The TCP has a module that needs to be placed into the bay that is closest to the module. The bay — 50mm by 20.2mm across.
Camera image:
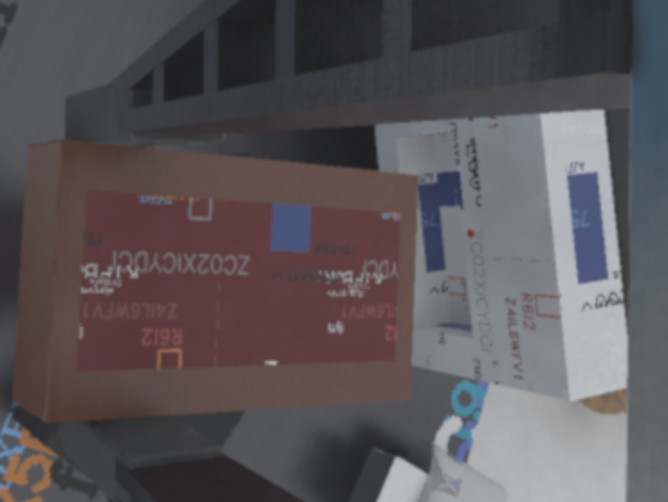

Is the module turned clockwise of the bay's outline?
Yes.

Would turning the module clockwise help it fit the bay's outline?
No.

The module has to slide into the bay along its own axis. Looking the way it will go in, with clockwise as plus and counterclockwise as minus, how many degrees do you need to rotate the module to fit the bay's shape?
-2°

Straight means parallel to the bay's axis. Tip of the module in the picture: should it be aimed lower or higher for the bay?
higher

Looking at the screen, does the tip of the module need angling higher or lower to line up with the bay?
Higher

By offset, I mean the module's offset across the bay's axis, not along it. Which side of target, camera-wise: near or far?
Near.

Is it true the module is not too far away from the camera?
Yes

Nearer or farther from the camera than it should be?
nearer

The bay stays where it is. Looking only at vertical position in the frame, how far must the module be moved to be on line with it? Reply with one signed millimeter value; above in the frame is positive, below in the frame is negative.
+9.9 mm

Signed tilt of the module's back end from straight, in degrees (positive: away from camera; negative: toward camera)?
-7°

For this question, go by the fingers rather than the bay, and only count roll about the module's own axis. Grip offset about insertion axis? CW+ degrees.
-2°

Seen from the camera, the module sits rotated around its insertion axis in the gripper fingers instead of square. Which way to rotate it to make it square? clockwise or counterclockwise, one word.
clockwise
